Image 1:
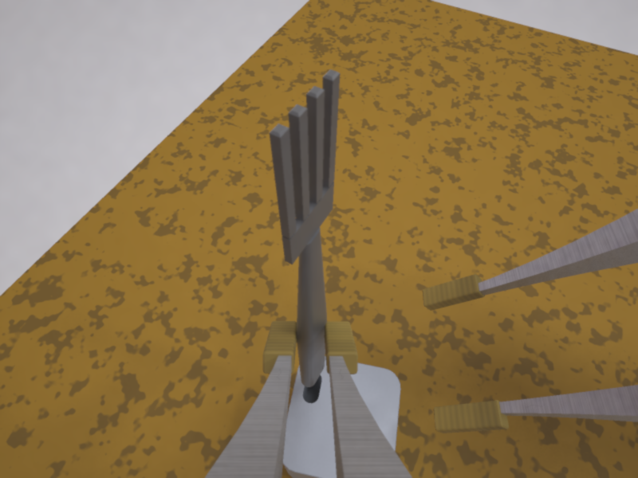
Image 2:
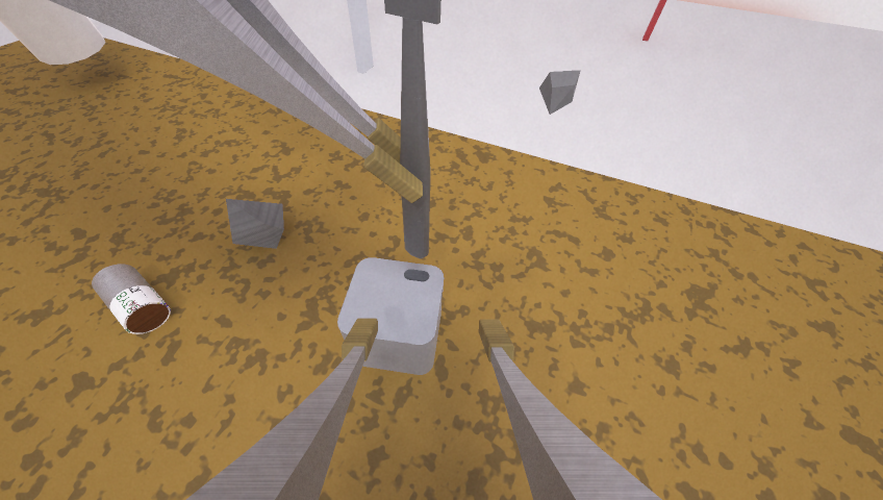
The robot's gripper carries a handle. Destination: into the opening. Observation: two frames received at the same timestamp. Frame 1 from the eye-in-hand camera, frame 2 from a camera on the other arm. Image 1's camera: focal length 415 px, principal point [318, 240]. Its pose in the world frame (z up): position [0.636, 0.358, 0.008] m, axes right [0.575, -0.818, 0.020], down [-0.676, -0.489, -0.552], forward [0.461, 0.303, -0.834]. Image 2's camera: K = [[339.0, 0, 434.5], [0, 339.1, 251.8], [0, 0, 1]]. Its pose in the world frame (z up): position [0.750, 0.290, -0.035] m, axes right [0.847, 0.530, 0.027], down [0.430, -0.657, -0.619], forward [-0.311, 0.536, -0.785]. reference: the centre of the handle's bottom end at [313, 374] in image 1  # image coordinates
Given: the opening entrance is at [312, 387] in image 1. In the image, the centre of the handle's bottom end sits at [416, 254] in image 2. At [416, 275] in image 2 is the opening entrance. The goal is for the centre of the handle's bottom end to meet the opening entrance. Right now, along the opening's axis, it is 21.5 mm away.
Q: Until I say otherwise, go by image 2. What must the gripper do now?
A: Turn the handle 19.2 degrees anticlockwise, as seen from its back end. Then push it straight in.

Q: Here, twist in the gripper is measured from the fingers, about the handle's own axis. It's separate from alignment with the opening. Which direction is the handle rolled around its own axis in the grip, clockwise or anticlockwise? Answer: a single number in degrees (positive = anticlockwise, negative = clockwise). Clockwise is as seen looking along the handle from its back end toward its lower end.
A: -30.5

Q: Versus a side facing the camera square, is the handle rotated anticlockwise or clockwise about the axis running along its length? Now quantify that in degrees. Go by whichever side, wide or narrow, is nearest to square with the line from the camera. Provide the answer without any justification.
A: Clockwise, 30.2 degrees

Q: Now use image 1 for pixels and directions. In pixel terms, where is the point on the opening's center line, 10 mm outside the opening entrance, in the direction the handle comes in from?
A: [312, 381]

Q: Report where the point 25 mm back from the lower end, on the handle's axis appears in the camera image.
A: [312, 357]

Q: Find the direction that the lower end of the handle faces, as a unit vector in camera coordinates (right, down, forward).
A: [-0.01, 0.55, 0.83]

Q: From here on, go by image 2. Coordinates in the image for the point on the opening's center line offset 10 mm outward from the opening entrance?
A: [416, 265]

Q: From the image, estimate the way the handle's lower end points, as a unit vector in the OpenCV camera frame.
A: [-0.03, 0.63, 0.78]

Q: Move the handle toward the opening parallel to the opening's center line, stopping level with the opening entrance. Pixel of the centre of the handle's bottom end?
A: [417, 275]

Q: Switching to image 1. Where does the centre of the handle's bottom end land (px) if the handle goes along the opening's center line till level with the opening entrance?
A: [312, 386]
